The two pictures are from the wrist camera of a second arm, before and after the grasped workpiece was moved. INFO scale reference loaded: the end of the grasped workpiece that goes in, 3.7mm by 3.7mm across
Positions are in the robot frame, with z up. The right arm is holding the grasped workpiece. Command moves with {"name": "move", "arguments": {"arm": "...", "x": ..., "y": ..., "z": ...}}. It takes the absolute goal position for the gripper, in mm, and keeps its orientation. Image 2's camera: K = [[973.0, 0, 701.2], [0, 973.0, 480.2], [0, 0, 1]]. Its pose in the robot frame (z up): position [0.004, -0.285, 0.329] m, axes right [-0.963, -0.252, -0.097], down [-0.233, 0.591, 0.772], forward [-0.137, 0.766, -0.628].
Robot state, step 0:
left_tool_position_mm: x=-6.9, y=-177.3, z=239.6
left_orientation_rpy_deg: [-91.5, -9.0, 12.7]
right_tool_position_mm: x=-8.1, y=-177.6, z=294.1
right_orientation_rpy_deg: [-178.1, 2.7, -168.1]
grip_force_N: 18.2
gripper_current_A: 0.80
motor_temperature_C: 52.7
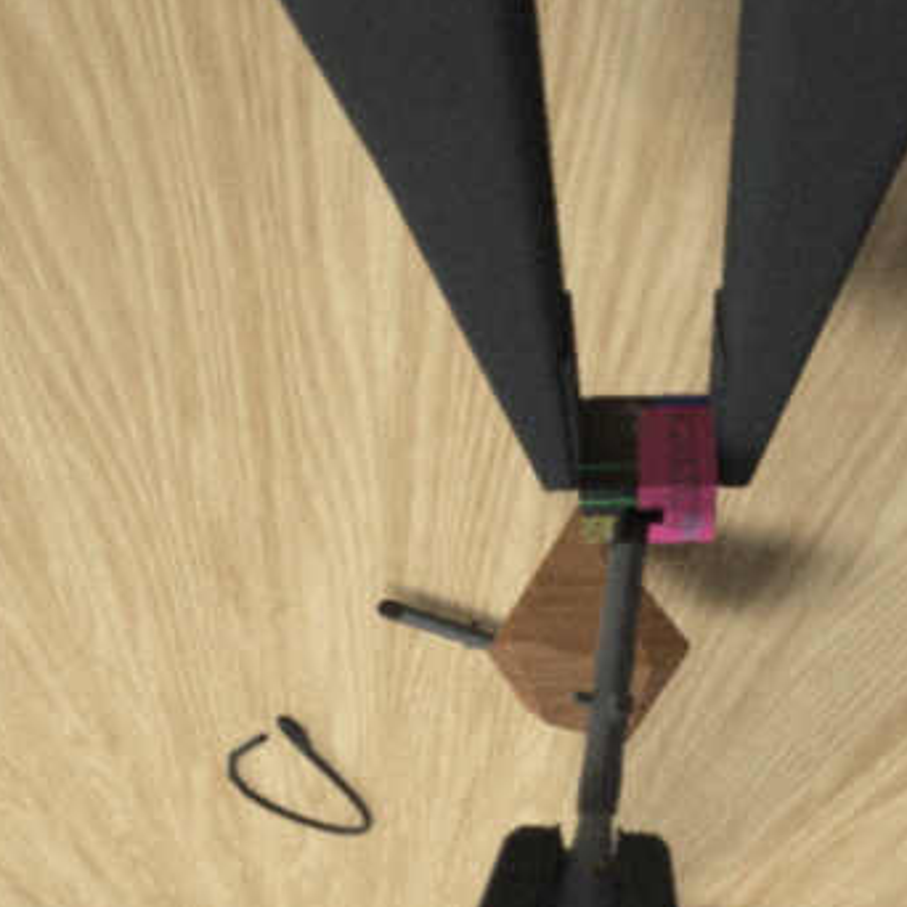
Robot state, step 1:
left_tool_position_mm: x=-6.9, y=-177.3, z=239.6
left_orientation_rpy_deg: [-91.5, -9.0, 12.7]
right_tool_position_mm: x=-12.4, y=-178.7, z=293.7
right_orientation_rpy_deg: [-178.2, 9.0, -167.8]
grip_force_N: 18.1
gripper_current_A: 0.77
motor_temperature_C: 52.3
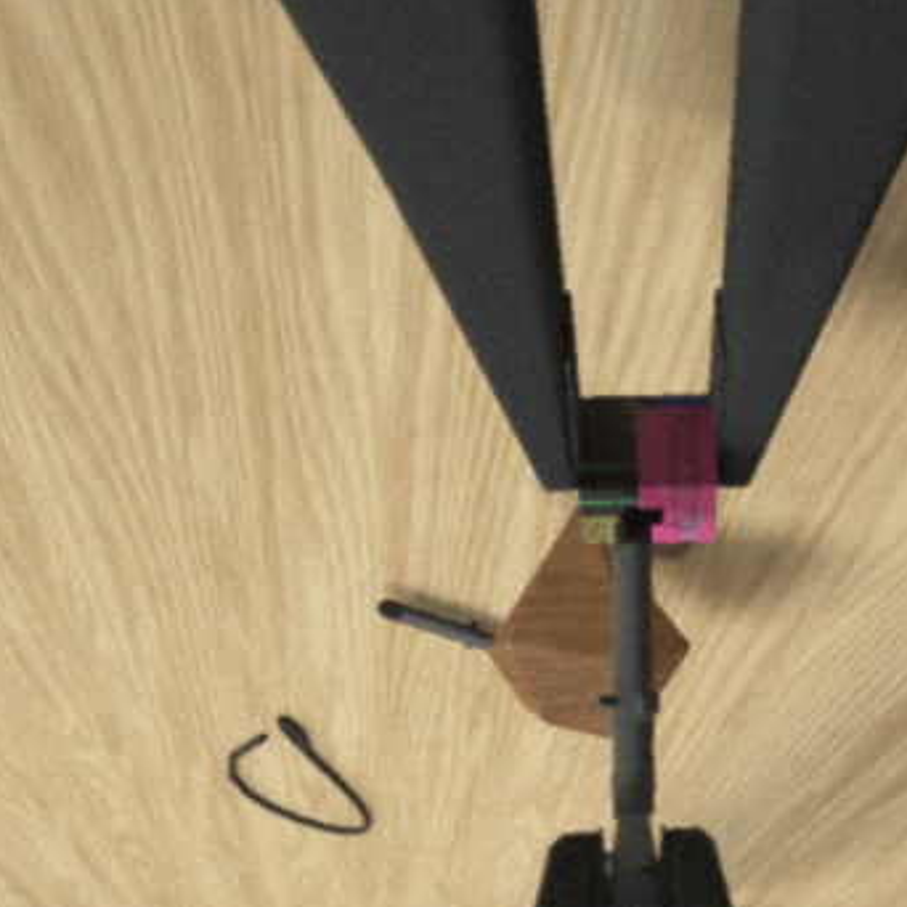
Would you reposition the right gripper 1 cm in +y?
{"name": "move", "arguments": {"arm": "right", "x": -12.4, "y": -168.7, "z": 293.7}}
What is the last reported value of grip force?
18.1 N
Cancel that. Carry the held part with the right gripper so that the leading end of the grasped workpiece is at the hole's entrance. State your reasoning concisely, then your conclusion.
Now at x=-12.4, y=-178.7, z=293.7
Move by x=-2.6, y=3.3, z=-1.9
x: -12.4 - 2.6 = -15.0
y: -178.7 + 3.3 = -175.4
z: 293.7 - 1.9 = 291.8
Final answer: {"name": "move", "arguments": {"arm": "right", "x": -15.0, "y": -175.4, "z": 291.8}}
